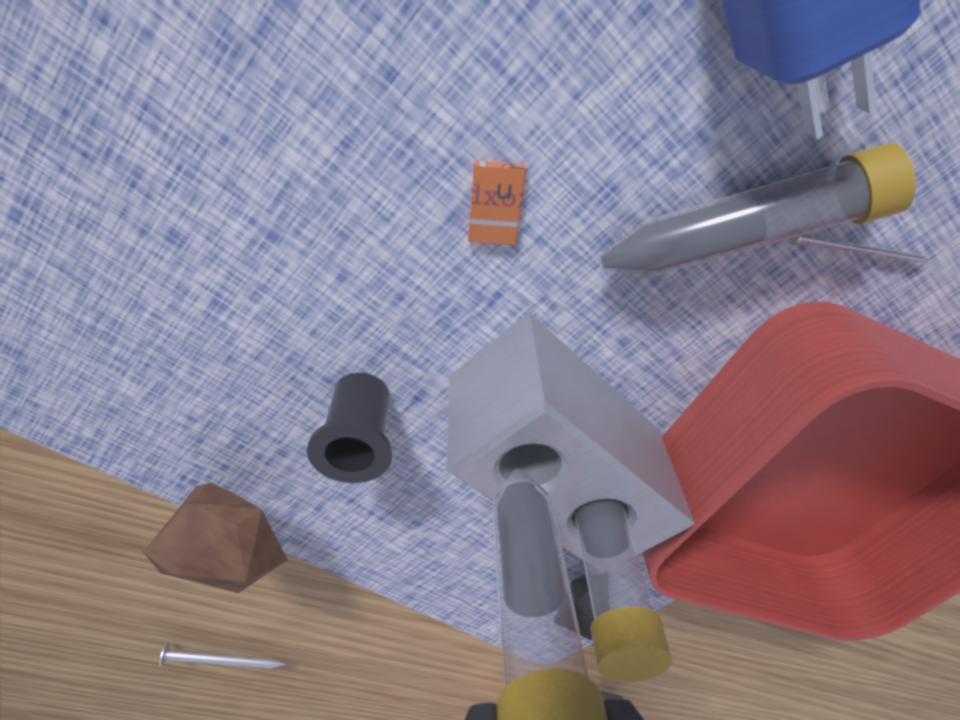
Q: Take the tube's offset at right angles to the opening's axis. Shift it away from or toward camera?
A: Away

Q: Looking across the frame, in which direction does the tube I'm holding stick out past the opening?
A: To the left.

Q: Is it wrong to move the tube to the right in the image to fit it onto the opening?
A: No

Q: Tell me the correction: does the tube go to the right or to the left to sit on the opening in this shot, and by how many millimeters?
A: To the right, 4.2 millimeters

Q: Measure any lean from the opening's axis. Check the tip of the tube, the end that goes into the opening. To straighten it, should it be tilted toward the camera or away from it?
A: Toward the camera
